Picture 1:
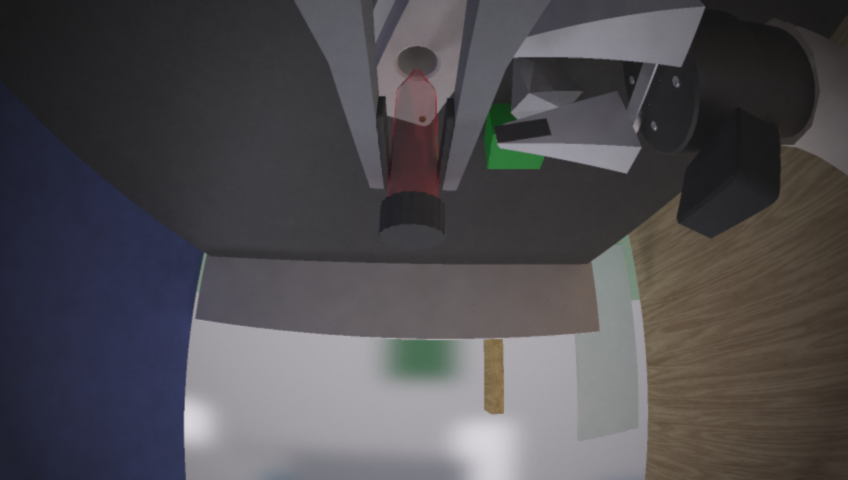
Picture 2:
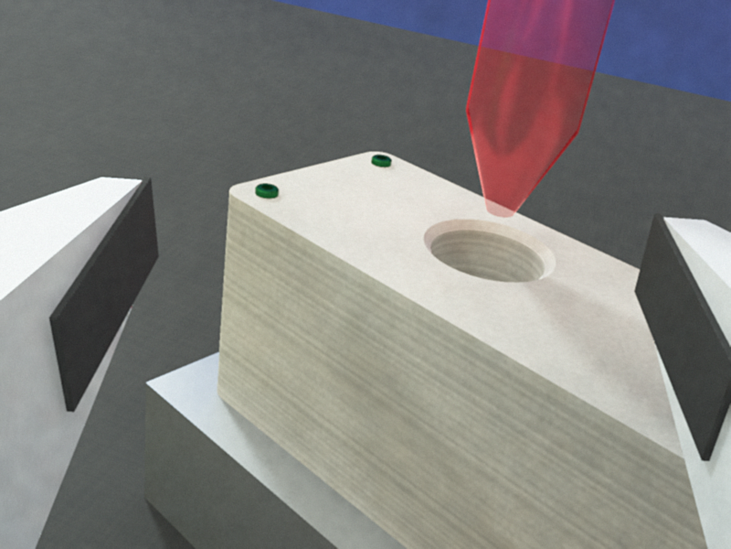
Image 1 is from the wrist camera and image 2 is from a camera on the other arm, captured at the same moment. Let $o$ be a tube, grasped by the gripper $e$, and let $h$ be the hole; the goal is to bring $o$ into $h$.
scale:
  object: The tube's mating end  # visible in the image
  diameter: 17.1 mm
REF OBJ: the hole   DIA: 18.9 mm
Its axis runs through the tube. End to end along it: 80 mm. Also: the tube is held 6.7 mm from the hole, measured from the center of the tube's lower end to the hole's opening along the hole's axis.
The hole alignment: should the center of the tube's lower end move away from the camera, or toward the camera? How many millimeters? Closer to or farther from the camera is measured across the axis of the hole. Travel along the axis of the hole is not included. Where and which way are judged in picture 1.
away, 0.3 mm
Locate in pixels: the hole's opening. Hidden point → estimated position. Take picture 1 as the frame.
(417, 63)
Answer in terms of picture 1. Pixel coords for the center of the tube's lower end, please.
(417, 72)
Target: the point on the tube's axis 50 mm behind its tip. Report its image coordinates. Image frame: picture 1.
(414, 160)
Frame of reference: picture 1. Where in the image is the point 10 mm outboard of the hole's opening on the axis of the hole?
(416, 77)
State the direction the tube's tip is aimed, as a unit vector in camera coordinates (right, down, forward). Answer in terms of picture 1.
[0.02, -0.92, 0.39]
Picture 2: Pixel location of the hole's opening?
(489, 248)
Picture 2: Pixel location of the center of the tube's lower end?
(499, 211)
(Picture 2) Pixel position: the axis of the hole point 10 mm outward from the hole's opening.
(502, 192)
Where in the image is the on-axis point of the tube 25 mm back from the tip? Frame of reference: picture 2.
(537, 55)
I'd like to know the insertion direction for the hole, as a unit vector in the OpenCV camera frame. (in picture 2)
[-0.14, 0.87, 0.47]
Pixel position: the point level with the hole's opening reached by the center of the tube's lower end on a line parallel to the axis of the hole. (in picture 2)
(491, 249)
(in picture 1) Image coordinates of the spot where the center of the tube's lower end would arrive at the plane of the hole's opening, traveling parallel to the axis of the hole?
(417, 63)
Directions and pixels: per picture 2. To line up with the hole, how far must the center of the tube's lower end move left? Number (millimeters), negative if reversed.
0.3
